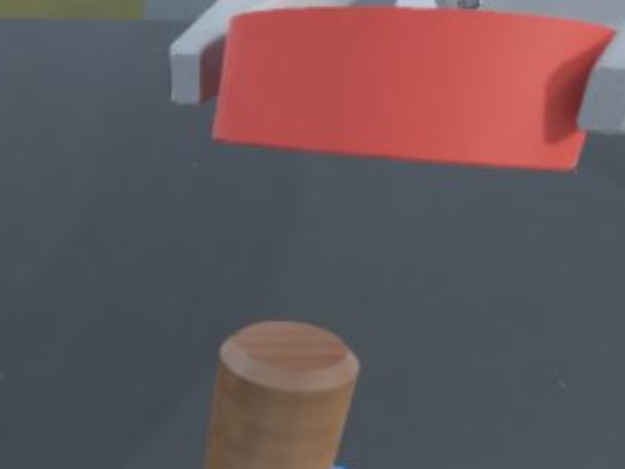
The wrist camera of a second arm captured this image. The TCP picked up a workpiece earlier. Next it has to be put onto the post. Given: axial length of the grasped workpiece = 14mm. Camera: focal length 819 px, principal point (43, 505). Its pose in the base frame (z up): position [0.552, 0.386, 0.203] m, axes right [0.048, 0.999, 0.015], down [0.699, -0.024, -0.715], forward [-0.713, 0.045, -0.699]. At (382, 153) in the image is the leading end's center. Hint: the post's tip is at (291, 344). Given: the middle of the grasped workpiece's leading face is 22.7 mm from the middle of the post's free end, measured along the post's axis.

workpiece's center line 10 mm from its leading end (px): (402, 65)
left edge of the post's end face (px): (237, 336)
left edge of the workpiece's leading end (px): (214, 139)
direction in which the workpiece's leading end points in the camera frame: [-0.07, 0.90, 0.44]
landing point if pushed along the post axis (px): (343, 316)
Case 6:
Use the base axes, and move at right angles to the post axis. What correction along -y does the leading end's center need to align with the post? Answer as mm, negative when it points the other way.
10
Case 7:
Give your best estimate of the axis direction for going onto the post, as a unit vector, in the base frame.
[0.12, 0.01, -0.99]
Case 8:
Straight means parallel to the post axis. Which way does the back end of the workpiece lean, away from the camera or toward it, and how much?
Away from the camera, 12 degrees.
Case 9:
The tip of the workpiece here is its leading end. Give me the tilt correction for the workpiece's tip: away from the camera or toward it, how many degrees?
Away from the camera, 12°
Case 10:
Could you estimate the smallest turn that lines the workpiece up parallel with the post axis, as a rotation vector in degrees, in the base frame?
[4, 11, 1]
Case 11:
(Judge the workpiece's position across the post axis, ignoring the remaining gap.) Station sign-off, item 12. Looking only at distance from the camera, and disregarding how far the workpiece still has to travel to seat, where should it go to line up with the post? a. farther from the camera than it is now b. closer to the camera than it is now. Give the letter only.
b
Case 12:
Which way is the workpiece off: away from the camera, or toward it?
away
